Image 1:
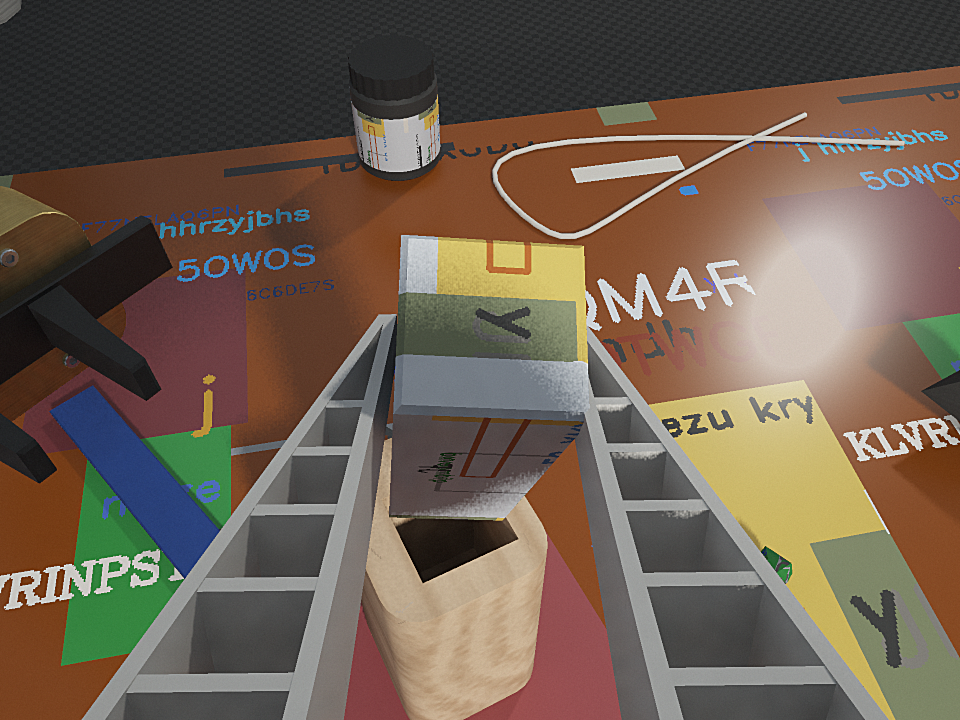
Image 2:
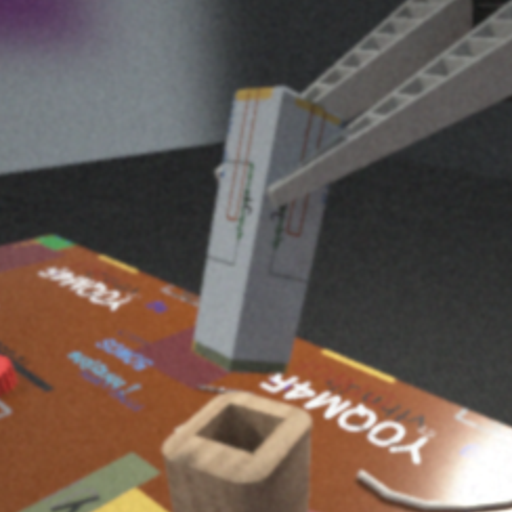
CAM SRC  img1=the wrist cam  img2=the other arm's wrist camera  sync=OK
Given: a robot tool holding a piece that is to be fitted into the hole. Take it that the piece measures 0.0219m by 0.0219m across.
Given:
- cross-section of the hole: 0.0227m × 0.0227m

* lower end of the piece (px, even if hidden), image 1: (447, 463)
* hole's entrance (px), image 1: (448, 518)
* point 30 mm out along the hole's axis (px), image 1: (443, 440)
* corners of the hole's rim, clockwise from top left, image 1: (381, 498), (472, 460), (518, 539), (422, 583)
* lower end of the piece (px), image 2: (238, 364)
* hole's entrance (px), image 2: (240, 426)
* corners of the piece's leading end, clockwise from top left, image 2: (195, 353), (246, 357), (282, 375), (229, 372)
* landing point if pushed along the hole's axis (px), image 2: (242, 424)
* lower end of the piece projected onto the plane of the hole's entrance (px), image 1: (450, 522)

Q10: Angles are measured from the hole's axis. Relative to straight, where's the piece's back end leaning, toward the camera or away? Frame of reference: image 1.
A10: It's leaning toward the camera.

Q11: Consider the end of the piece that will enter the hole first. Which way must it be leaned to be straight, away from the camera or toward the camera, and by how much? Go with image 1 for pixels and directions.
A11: Toward the camera, 21°

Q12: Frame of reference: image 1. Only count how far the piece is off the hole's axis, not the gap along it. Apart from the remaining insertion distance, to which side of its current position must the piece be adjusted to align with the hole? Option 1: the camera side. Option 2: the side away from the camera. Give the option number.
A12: 2

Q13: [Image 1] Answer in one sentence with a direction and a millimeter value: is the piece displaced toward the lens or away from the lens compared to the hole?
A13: It is displaced 1 mm toward the lens.

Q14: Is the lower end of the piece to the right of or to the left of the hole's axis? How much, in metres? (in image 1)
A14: 0.000 m

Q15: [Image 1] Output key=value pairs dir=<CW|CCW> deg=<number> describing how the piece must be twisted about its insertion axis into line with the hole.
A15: dir=CCW deg=26

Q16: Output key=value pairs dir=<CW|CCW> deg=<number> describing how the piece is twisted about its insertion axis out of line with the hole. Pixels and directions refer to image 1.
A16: dir=CW deg=26

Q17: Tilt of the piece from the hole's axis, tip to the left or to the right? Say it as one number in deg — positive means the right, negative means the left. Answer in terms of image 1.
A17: -5

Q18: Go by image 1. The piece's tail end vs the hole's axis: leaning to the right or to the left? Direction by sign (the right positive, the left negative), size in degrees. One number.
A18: 5
